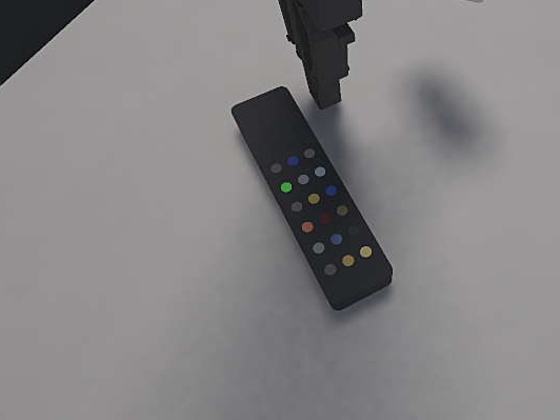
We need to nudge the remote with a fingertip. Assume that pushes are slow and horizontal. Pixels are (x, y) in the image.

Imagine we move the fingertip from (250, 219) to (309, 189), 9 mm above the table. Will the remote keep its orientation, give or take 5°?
Yes
